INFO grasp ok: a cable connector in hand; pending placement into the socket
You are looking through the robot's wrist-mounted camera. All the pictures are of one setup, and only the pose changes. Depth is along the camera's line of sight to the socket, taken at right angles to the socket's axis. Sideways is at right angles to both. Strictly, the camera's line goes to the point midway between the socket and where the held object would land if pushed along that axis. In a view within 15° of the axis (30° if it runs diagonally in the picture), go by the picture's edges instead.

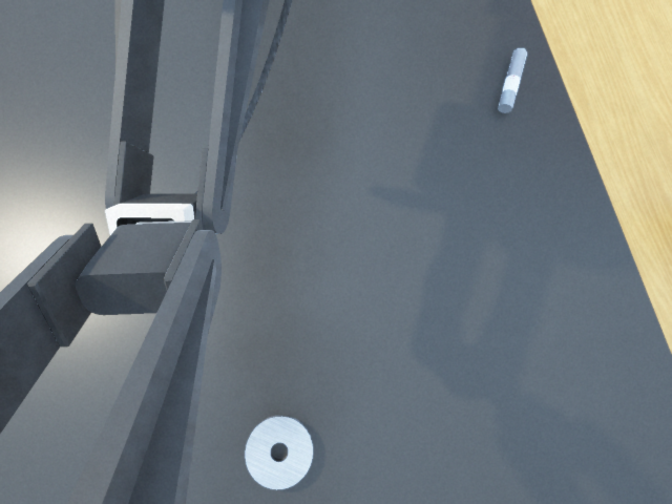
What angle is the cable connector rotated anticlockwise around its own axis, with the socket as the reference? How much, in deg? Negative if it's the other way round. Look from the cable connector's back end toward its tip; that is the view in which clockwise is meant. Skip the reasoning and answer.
0
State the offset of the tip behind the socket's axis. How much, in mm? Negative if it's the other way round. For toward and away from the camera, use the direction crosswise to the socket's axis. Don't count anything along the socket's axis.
-7
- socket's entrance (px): (147, 229)
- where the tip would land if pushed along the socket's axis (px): (171, 228)
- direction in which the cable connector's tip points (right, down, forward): [-0.05, -0.55, 0.84]

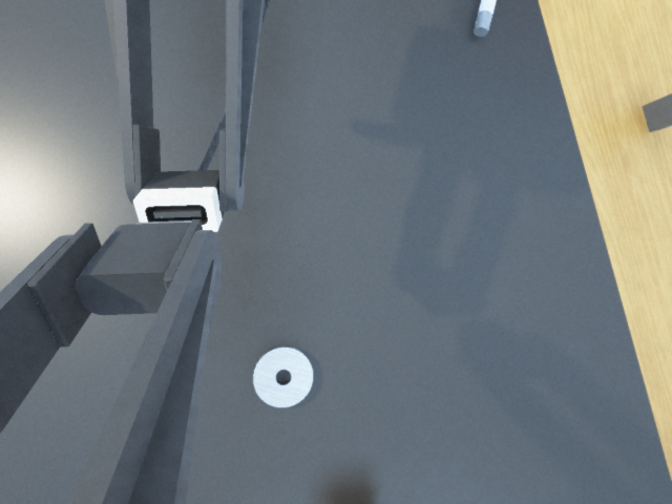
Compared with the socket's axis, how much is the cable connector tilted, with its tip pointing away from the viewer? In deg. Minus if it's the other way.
0
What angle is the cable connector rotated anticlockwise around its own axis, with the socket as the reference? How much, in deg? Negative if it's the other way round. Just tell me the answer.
0
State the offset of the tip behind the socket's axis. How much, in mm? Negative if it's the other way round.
0
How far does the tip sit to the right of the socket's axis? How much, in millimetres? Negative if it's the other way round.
0
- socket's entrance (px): (176, 215)
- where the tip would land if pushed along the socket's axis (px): (176, 215)
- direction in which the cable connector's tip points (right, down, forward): [-0.05, -0.55, 0.84]

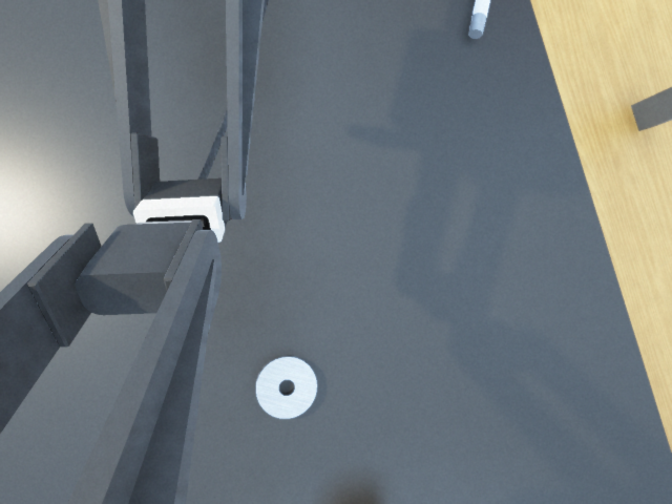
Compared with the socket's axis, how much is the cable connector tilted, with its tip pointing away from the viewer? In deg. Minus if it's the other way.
-1
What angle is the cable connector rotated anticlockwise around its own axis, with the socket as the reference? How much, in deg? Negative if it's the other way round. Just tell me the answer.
-1
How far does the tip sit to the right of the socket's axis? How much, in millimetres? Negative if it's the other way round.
-2
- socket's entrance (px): (178, 226)
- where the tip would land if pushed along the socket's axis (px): (171, 225)
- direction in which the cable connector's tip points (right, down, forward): [-0.05, -0.55, 0.84]

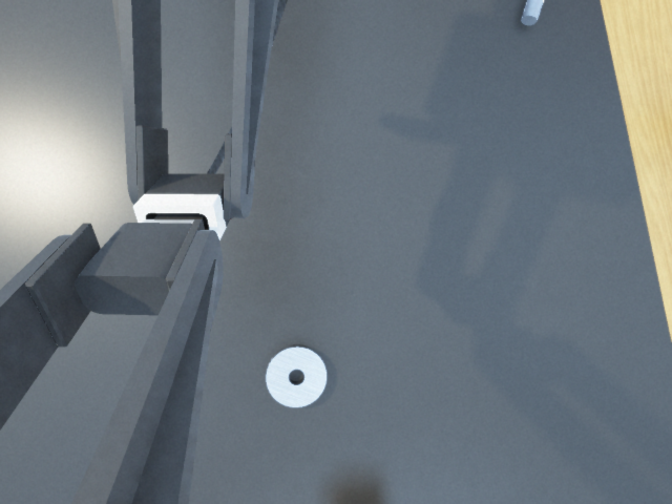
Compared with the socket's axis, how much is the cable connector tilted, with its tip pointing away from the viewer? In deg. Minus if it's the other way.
0
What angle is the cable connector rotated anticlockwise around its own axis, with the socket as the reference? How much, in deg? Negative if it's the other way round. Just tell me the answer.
0
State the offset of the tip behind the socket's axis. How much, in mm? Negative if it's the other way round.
0
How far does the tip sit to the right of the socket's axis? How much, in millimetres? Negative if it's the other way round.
0
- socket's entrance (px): (177, 223)
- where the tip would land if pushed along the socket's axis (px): (177, 224)
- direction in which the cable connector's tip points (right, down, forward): [0.04, -0.58, 0.82]

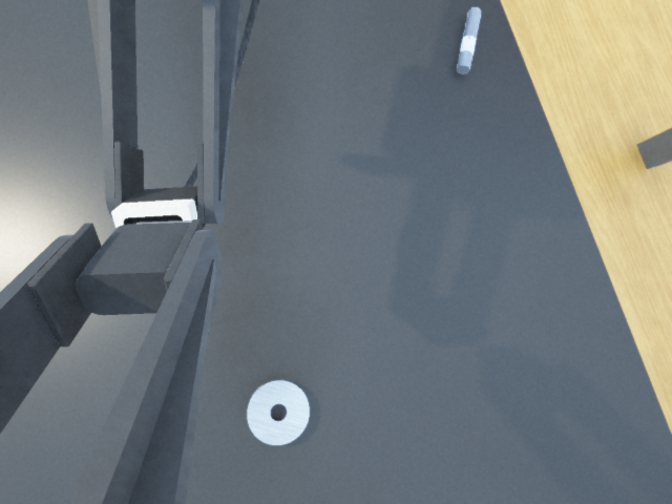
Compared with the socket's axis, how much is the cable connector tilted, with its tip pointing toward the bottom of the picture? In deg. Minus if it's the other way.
-7
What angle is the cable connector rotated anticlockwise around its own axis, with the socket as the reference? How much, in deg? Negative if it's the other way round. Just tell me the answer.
-2
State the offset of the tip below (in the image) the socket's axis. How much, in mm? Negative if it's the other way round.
-3
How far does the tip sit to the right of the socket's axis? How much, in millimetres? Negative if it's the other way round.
8
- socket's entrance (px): (154, 226)
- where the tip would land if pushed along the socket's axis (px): (178, 218)
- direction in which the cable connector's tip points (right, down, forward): [-0.05, -0.55, 0.84]

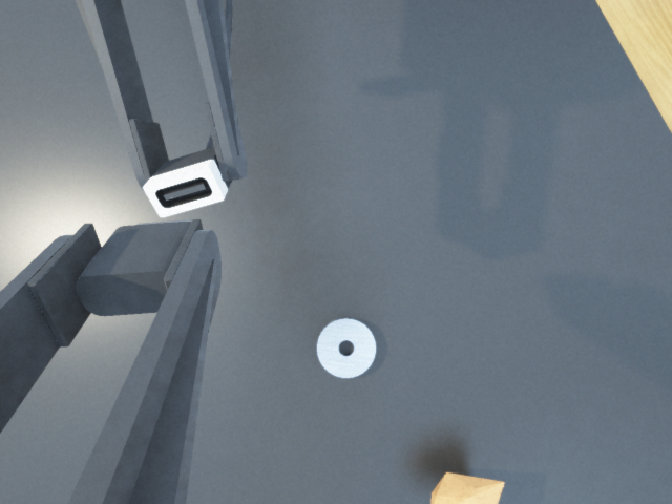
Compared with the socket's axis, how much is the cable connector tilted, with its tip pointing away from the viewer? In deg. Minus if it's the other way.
1
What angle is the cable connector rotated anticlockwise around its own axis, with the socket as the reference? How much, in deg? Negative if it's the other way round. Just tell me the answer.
-13
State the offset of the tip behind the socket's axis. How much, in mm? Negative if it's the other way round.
2
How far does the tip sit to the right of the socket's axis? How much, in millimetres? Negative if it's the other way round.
2
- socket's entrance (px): (183, 193)
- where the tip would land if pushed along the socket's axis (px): (187, 200)
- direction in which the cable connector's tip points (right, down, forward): [-0.05, -0.55, 0.84]

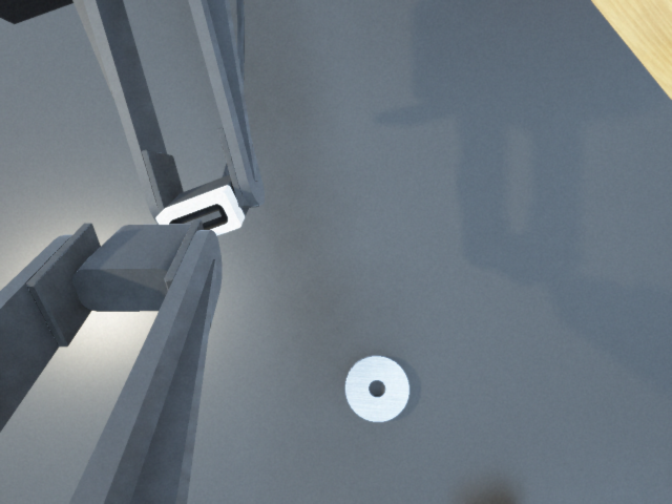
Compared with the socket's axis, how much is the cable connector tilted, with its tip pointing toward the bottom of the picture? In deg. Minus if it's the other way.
-2
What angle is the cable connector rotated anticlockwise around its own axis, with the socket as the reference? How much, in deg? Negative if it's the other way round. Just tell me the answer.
-19
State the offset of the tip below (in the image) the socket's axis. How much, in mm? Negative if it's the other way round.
0
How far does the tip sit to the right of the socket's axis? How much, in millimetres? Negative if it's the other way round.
-6
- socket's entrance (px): (198, 222)
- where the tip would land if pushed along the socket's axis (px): (181, 222)
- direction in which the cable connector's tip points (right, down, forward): [0.00, -0.49, 0.87]

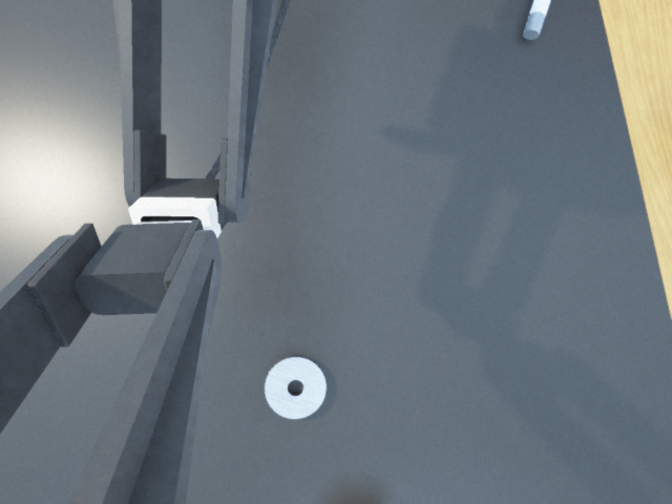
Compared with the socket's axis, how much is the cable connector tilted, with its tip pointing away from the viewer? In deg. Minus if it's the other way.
5
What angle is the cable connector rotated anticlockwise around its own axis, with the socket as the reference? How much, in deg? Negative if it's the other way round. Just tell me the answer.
0
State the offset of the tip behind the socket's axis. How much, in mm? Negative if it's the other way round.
0
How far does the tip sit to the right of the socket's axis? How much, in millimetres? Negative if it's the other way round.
0
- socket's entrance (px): (172, 226)
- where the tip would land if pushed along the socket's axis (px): (172, 226)
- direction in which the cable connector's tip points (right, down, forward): [-0.05, -0.55, 0.84]
